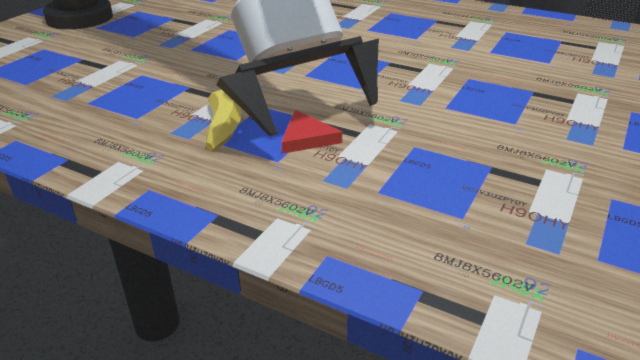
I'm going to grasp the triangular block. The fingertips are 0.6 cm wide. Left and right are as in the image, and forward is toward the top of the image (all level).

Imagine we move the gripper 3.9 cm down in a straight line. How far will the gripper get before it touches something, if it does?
About 2.2 cm
